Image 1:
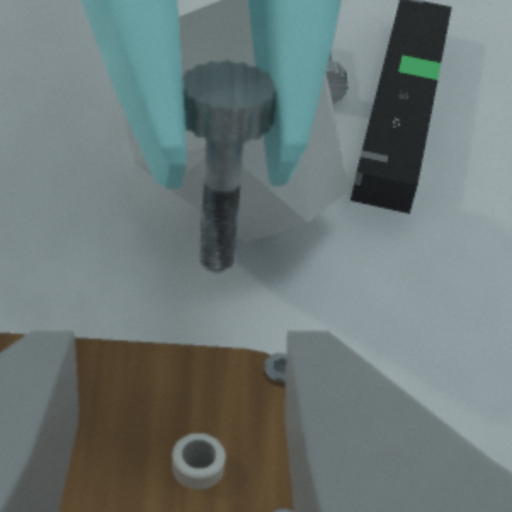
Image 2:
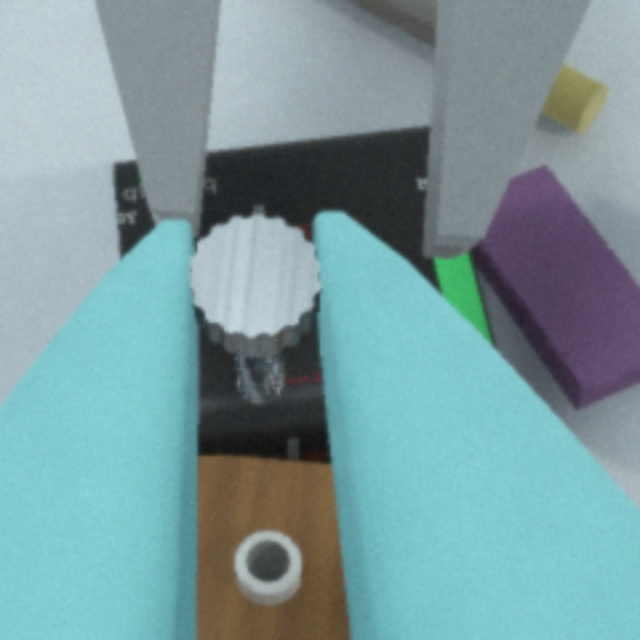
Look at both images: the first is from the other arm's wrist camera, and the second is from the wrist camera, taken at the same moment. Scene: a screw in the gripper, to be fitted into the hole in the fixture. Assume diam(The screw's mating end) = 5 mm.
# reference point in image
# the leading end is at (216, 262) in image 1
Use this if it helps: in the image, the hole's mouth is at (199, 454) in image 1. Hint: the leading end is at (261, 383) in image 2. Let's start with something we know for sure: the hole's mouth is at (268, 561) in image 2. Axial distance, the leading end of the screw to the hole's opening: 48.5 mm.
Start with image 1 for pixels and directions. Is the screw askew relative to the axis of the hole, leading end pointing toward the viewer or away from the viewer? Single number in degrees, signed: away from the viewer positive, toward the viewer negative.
-9
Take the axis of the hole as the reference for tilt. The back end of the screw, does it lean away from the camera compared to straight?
Yes
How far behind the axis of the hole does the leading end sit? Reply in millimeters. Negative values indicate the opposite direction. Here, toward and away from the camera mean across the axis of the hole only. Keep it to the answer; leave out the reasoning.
0
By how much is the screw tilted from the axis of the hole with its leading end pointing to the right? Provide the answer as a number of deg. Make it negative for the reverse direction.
1
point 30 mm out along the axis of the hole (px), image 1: (210, 345)
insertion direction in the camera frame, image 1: [-0.07, 0.65, 0.76]
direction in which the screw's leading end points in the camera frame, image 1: [-0.05, 0.76, 0.65]
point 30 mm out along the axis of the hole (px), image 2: (262, 460)
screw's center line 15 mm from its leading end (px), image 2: (257, 329)
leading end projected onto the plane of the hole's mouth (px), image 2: (269, 561)
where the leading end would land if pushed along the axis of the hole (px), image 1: (197, 453)
